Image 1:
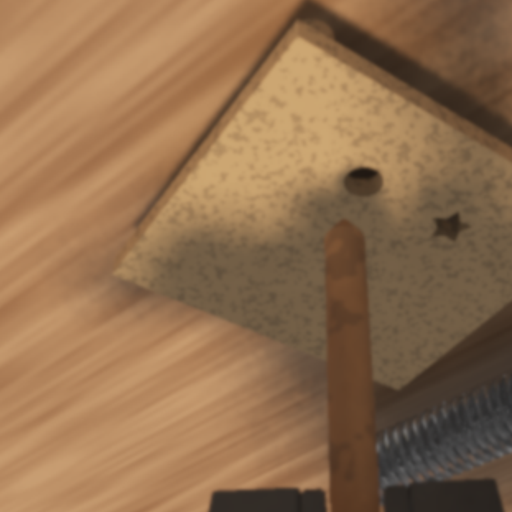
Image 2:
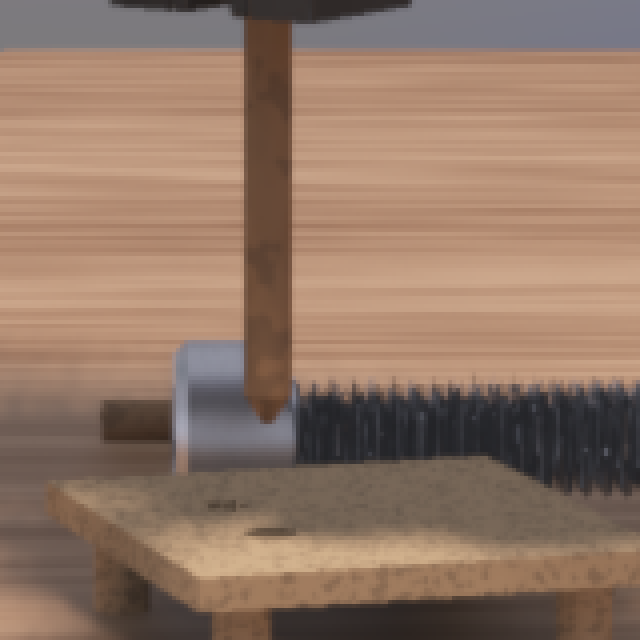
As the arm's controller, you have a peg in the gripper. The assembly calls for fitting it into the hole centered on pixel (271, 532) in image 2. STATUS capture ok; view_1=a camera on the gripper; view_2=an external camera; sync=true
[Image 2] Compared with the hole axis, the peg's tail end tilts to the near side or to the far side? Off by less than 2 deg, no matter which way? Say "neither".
neither

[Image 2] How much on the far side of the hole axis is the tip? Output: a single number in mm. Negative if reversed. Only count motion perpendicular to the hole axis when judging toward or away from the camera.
-5

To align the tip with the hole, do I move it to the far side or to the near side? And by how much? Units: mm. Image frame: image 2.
Far side, 5 mm
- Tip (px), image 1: [344, 222]
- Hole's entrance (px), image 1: [363, 182]
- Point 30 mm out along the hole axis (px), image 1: [376, 396]
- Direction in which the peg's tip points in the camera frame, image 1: [-0.04, -0.75, 0.66]
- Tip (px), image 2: [267, 422]
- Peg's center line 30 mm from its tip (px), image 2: [268, 76]
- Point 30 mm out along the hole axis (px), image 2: [271, 191]
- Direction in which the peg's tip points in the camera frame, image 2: [-0.01, 0.97, 0.26]
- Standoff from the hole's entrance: 11 mm
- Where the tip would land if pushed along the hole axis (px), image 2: [267, 543]
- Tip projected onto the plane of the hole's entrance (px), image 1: [341, 155]
